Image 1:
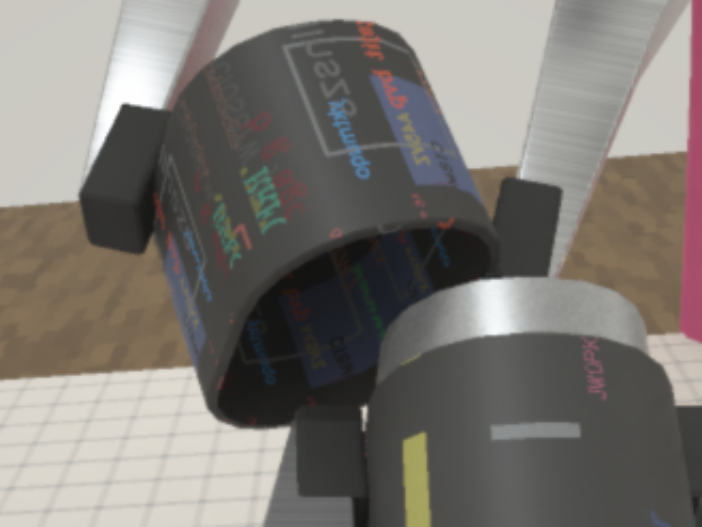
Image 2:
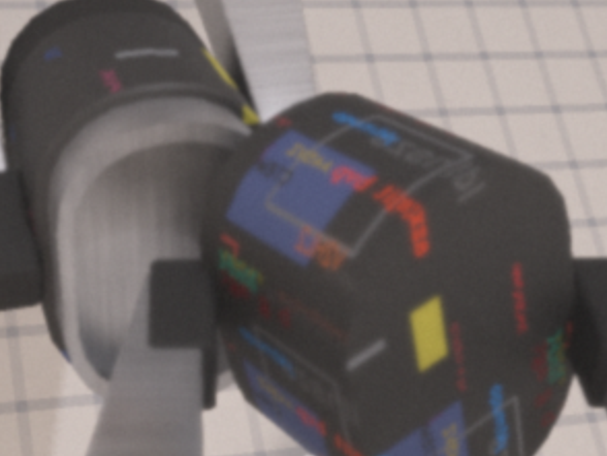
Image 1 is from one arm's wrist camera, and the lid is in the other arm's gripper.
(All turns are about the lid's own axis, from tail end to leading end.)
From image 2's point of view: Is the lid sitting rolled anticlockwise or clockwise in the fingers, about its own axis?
anticlockwise

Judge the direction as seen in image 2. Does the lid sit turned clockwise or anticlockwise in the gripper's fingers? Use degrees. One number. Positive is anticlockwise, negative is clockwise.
16

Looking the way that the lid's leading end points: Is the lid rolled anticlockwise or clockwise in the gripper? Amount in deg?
anticlockwise, 16°
